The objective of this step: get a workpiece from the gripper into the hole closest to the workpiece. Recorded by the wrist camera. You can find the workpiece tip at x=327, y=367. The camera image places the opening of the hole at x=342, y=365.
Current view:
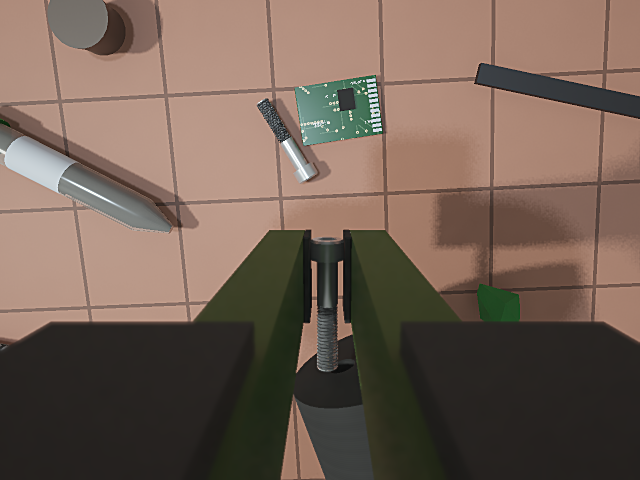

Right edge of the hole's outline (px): x=353, y=361
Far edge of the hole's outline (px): x=340, y=361
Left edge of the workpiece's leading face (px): x=317, y=367
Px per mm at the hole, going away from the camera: 1.5
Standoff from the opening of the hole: 2.0 mm
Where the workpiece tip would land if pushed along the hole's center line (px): x=329, y=373
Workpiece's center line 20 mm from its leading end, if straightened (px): x=303, y=302
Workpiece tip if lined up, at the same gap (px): x=339, y=359

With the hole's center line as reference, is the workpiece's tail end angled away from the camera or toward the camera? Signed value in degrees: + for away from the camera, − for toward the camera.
-3.5

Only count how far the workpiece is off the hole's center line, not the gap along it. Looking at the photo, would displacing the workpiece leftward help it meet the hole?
No

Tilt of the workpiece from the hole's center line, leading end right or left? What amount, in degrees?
18.7° left
